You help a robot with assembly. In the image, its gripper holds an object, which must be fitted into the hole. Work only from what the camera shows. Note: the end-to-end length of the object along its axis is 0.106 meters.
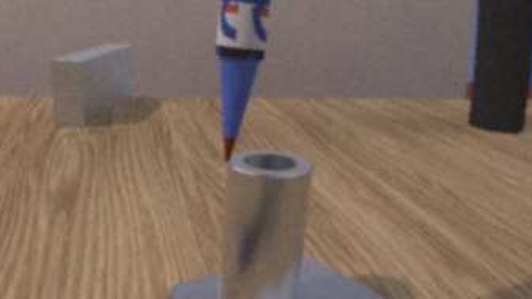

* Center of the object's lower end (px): (227, 161)
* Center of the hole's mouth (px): (270, 161)
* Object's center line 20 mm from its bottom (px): (238, 71)
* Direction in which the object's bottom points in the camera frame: [-0.10, 0.99, 0.14]
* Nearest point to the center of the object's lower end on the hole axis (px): (272, 131)
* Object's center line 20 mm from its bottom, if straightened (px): (231, 71)
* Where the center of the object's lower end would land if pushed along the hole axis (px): (224, 198)
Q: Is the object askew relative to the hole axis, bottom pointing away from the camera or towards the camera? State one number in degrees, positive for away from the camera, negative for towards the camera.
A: -3.6
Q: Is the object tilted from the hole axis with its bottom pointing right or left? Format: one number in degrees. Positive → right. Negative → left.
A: -3.8
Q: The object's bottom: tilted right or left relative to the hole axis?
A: Left
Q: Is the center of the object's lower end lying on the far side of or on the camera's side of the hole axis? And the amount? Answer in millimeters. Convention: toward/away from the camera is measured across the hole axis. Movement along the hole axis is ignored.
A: 30 mm to the camera's side
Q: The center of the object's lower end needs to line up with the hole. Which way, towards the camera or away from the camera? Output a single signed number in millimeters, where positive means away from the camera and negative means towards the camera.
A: 30
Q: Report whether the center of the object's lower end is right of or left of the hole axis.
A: Left
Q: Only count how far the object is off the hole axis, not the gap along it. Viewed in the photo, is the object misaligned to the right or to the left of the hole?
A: Left
